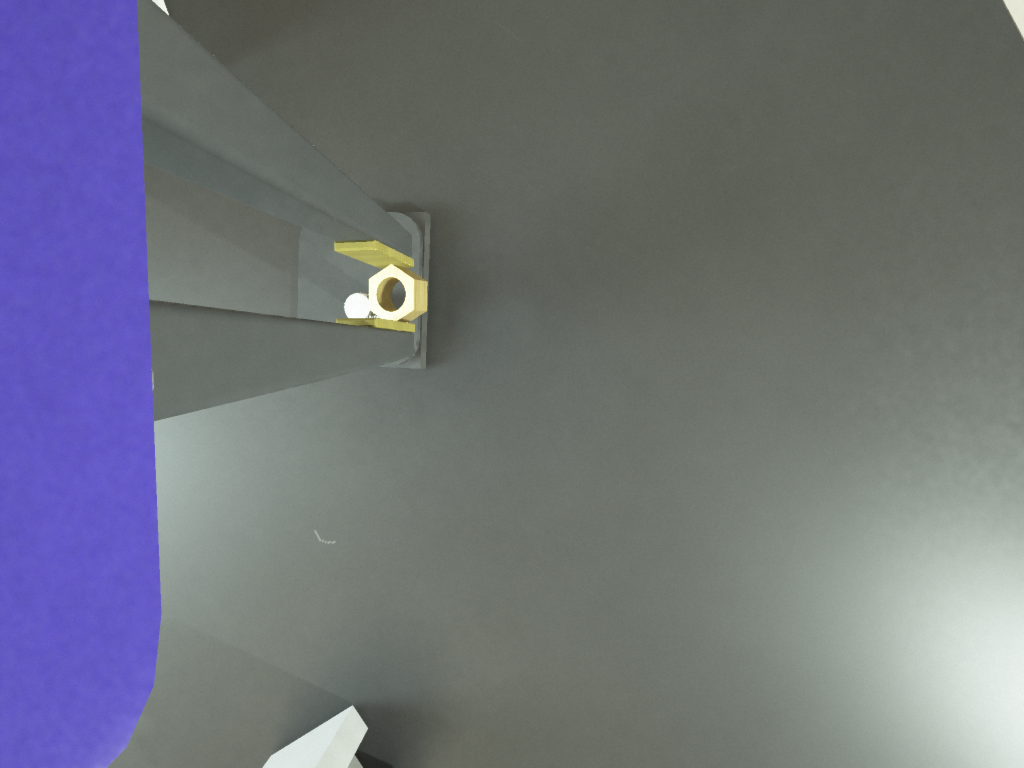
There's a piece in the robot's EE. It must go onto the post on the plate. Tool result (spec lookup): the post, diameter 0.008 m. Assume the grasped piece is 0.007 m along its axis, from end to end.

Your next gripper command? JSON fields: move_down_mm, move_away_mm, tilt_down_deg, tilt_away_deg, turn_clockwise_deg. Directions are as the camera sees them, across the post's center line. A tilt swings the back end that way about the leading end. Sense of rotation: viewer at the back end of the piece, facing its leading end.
{"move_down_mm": 5.2, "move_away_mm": 14.2, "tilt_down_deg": -3, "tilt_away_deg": -10, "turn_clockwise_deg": 0}
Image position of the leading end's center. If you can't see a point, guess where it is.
[405, 296]
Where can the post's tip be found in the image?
[357, 307]
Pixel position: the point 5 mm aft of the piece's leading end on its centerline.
[394, 294]
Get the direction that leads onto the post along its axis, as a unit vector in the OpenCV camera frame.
[0.20, -0.05, 0.98]
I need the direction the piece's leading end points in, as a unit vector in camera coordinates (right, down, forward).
[0.36, -0.07, 0.93]
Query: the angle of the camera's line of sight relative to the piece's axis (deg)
32
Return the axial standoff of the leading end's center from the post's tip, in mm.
3
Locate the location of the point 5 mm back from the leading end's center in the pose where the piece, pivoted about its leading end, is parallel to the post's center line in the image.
[398, 294]
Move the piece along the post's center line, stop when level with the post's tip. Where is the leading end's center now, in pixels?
[410, 297]
